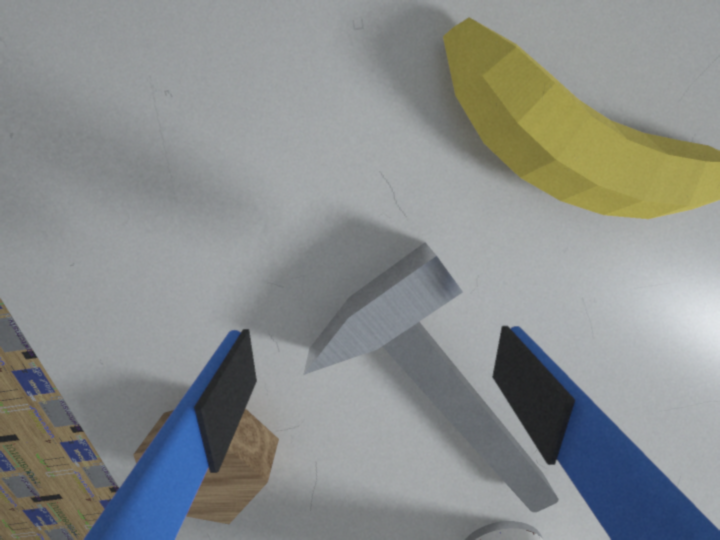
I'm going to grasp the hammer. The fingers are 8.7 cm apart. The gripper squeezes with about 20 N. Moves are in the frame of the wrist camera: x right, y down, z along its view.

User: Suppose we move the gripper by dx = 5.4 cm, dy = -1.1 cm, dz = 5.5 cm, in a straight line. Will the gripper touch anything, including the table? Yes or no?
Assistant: Yes

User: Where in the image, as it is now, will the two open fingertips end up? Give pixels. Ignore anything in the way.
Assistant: [390, 306] and [550, 304]

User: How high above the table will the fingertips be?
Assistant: 0.3 cm
